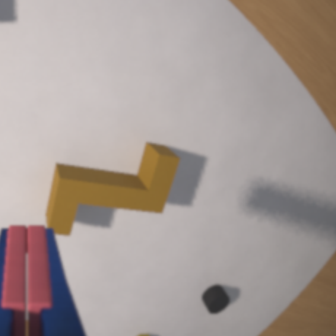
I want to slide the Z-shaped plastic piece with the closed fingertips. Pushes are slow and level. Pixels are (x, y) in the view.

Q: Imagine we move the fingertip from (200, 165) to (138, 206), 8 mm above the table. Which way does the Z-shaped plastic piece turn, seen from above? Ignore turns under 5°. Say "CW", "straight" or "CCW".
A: CW
